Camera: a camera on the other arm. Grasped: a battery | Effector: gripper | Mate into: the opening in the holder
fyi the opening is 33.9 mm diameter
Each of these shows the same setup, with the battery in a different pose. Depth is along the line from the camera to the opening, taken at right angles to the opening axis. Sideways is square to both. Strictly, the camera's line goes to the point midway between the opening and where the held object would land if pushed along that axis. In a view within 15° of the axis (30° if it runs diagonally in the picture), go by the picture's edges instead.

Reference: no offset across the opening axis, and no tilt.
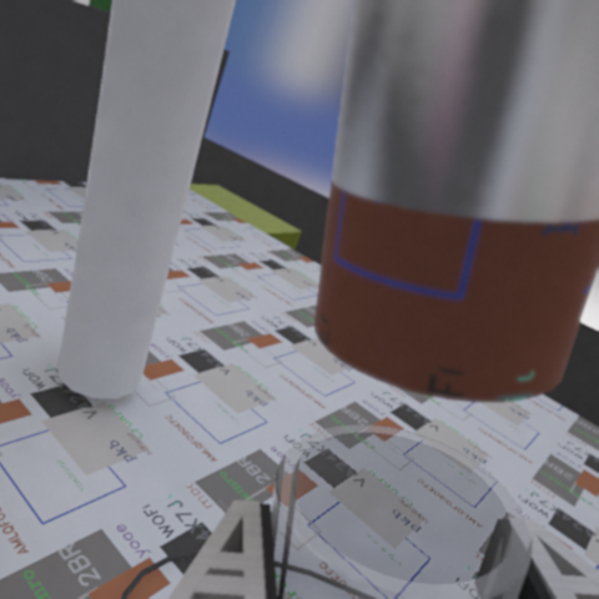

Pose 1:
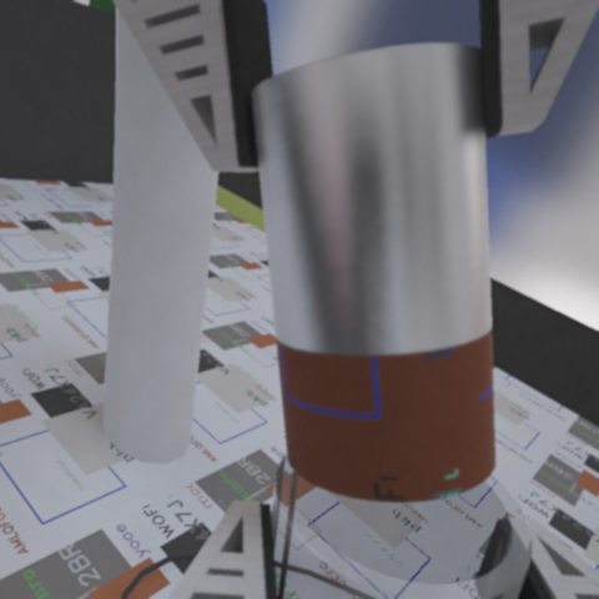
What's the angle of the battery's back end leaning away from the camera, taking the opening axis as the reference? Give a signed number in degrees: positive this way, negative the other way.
9.3
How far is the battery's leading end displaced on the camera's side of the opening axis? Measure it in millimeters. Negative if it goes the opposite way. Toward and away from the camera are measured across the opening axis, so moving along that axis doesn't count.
-4.2
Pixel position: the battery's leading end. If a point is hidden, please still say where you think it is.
(385, 452)

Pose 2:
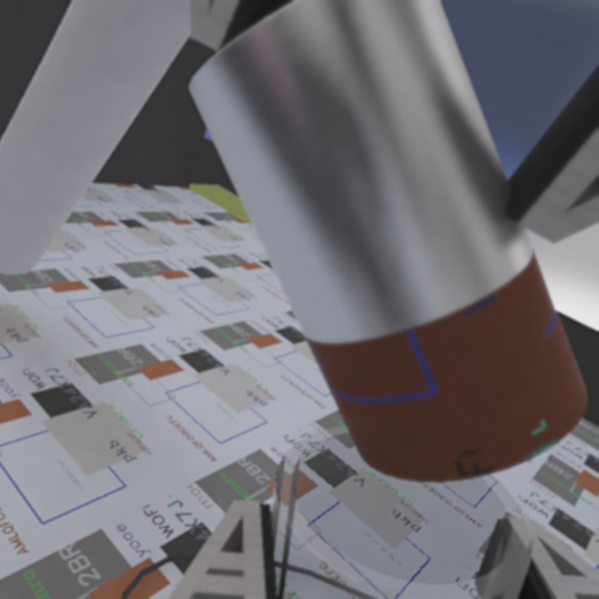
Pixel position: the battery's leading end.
(461, 414)

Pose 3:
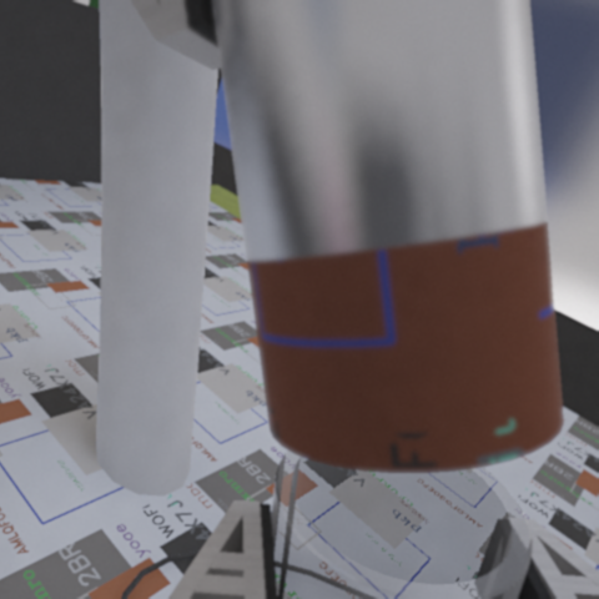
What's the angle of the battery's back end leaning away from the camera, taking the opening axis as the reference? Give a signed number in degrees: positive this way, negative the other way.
11.7
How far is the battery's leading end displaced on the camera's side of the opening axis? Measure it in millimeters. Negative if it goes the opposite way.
16.0
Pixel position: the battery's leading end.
(404, 417)

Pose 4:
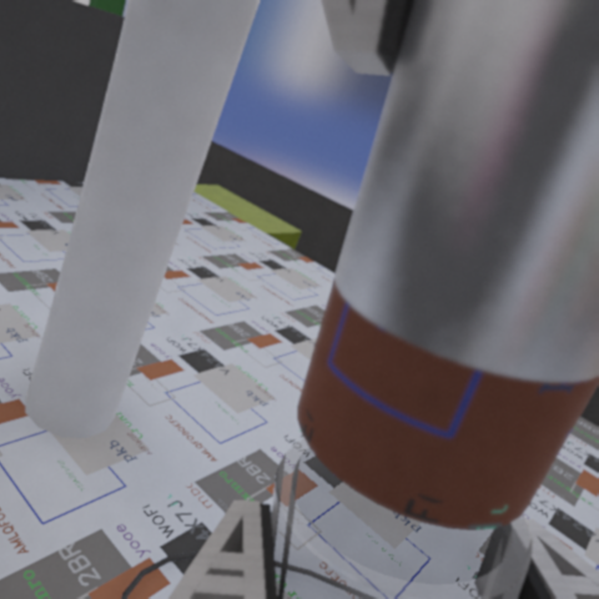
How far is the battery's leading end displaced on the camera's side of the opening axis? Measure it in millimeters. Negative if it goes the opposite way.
5.2
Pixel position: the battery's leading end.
(407, 439)

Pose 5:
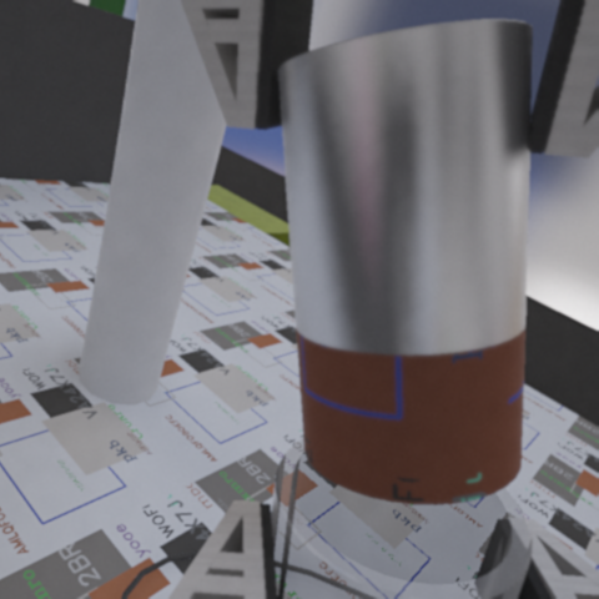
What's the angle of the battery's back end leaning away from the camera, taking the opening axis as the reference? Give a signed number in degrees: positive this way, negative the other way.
6.0
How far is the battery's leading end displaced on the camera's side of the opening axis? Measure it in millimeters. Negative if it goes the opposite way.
-3.7
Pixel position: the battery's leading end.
(406, 448)

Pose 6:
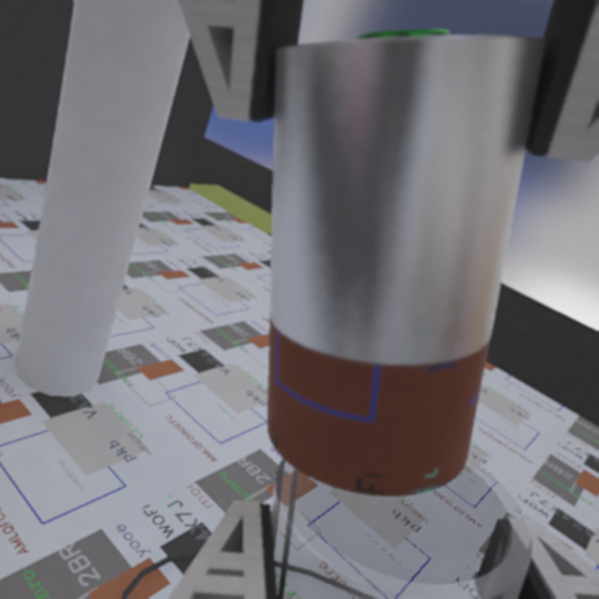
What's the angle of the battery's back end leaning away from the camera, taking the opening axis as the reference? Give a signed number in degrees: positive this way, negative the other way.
0.3
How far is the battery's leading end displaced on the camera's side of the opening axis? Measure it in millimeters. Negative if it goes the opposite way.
-5.9
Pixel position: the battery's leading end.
(362, 432)

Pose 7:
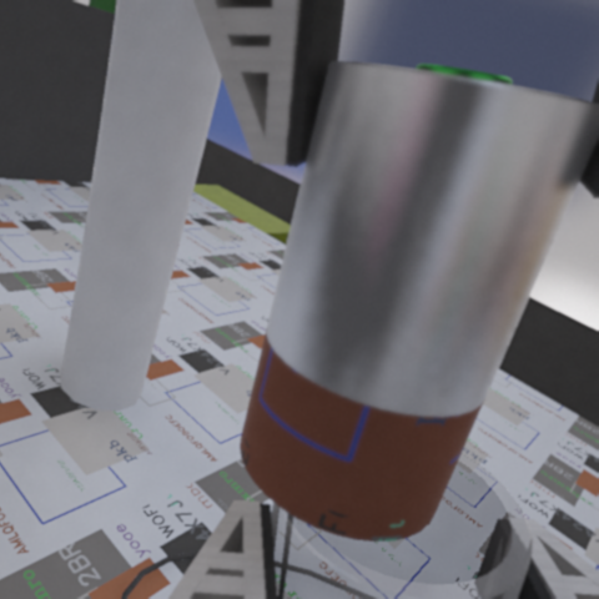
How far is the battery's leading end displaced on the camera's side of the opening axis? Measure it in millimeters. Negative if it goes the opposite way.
-0.4
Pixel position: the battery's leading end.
(335, 465)
